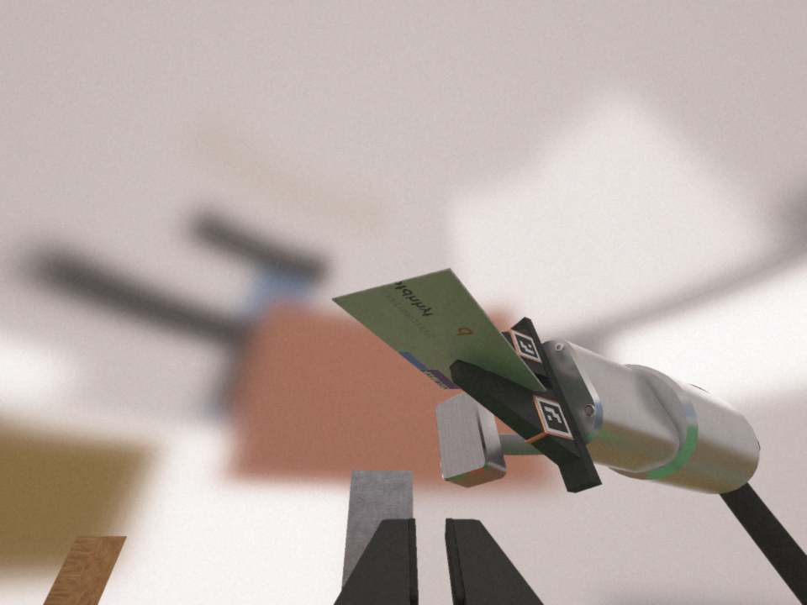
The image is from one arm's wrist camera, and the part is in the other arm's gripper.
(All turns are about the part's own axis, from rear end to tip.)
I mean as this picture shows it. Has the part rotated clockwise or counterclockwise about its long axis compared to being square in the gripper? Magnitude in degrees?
21 deg clockwise
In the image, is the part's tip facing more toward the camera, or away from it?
toward
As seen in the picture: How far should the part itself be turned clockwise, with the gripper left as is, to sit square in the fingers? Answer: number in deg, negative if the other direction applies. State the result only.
-21
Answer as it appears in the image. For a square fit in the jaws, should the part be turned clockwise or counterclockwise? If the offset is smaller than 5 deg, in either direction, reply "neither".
counterclockwise
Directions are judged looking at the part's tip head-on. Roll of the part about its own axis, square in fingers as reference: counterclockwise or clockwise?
clockwise
